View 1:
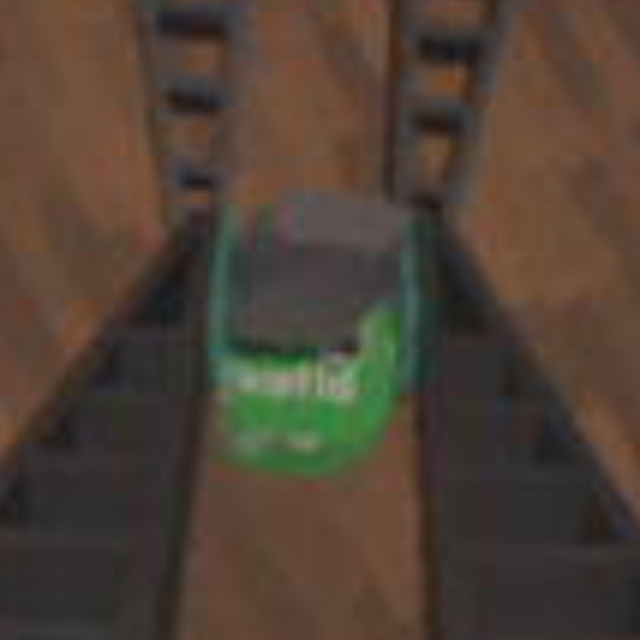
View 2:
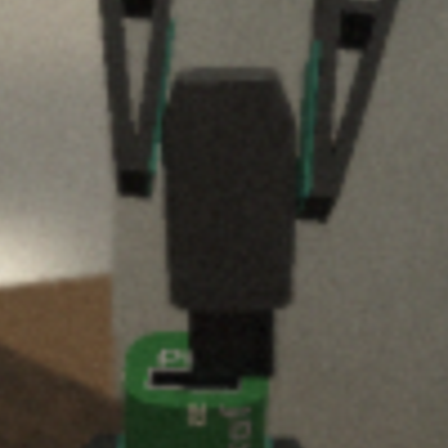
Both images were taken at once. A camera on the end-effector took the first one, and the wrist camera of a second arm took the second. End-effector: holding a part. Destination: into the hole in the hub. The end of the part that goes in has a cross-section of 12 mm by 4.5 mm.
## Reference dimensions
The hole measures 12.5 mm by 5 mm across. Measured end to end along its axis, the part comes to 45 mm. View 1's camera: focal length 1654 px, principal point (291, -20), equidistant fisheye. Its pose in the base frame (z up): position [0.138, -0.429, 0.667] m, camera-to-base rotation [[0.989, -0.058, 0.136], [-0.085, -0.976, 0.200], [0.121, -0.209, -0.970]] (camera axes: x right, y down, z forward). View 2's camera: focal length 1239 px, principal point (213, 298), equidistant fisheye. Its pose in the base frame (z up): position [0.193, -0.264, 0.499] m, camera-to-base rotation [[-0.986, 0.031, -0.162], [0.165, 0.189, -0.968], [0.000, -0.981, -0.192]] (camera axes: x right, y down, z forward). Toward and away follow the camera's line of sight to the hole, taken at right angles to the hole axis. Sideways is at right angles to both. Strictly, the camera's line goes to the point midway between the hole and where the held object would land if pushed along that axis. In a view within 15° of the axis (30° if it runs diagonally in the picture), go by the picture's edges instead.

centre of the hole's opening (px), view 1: (313, 336)
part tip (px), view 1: (272, 343)
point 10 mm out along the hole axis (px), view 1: (324, 312)
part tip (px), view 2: (232, 372)
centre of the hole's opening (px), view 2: (194, 379)
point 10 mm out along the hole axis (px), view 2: (195, 318)
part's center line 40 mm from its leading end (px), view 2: (227, 107)
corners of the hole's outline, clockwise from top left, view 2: (151, 369), (238, 371), (239, 390), (149, 388)
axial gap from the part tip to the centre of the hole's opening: 0.4 mm
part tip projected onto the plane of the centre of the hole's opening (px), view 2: (232, 374)
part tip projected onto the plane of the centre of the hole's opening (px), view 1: (272, 344)

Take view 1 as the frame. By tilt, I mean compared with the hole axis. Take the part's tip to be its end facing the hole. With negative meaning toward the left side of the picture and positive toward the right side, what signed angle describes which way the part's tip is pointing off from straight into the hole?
-2°

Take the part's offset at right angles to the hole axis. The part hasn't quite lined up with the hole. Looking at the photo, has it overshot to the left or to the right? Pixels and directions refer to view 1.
It has overshot to the left.

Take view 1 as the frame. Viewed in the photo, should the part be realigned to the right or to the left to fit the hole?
Right

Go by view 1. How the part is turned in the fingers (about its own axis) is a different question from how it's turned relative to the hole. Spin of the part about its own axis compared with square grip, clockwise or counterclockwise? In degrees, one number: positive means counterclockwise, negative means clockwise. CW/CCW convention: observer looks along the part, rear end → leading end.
-1

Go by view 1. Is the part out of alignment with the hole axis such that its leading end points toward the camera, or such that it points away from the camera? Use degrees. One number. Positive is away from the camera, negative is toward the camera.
-1

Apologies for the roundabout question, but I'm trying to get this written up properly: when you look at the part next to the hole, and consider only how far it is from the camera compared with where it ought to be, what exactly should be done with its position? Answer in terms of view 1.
Move it farther from the camera
